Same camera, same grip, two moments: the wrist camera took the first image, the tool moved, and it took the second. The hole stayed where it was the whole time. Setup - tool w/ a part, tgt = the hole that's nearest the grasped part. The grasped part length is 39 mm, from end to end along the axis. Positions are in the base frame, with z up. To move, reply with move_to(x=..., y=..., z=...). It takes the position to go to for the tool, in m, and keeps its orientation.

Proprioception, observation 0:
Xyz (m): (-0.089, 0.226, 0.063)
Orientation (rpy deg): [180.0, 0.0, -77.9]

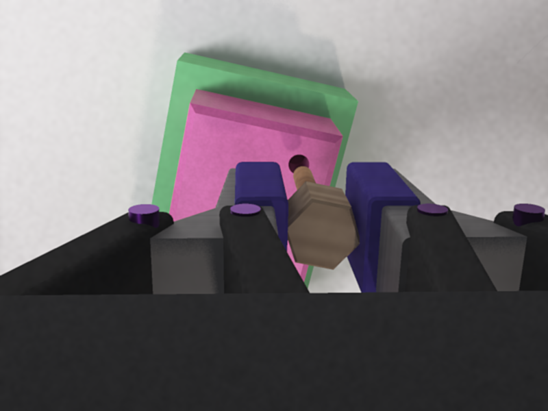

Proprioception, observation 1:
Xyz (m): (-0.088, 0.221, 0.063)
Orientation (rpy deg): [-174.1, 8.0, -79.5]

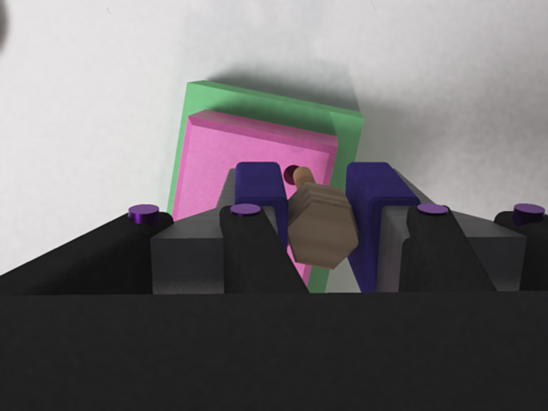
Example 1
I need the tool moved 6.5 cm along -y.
move_to(x=-0.088, y=0.156, z=0.063)
